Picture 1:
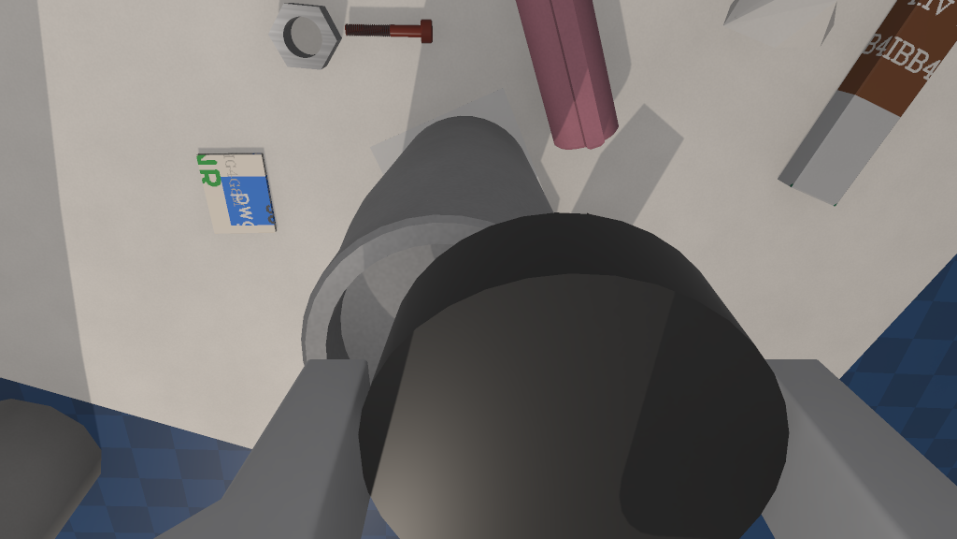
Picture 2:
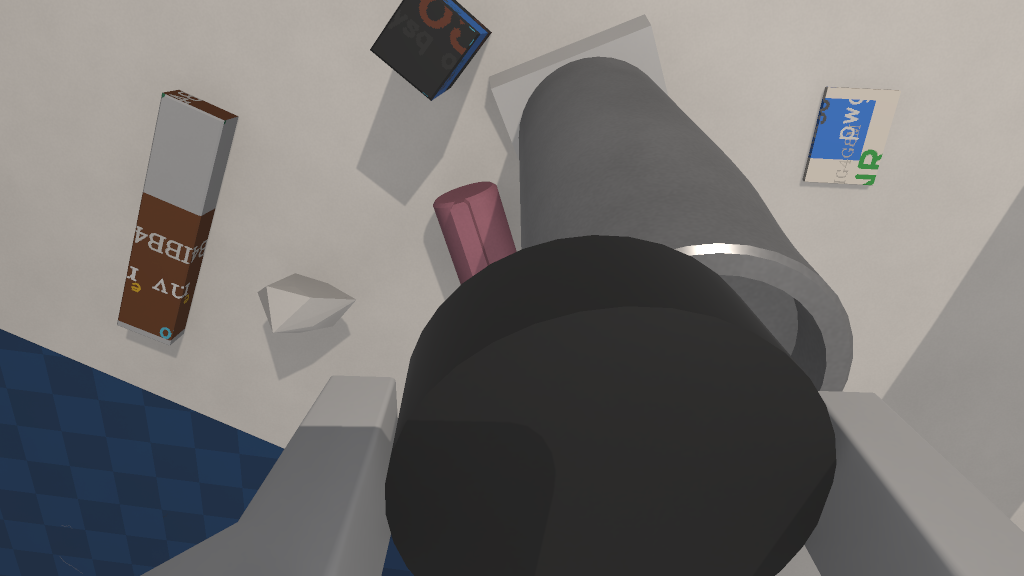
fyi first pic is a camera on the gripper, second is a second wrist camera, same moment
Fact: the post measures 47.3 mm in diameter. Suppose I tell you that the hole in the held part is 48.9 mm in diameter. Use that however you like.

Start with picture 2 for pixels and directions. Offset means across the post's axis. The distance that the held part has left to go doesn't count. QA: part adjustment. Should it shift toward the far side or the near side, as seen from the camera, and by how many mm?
Far side, 5.9 mm
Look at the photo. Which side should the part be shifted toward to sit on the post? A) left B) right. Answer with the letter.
B
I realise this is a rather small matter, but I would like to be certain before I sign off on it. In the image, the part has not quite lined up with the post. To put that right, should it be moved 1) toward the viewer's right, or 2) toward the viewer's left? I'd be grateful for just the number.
1
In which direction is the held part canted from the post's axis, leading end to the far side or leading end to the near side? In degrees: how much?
far side, 3 degrees
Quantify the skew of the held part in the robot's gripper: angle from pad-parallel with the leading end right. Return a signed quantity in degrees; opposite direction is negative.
-3
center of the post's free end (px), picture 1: (445, 357)
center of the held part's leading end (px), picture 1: (554, 371)
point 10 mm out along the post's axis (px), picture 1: (441, 391)
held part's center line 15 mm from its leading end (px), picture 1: (564, 439)
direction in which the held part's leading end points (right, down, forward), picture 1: [0.05, -0.42, 0.90]
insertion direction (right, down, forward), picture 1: [0.00, -0.35, 0.94]
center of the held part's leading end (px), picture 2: (585, 401)
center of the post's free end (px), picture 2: (694, 385)
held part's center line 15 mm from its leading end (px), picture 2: (604, 476)
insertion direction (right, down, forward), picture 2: [0.00, -0.51, 0.86]
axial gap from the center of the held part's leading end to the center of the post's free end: 4.4 mm
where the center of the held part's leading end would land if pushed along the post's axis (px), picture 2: (582, 382)
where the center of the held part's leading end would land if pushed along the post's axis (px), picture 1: (551, 356)
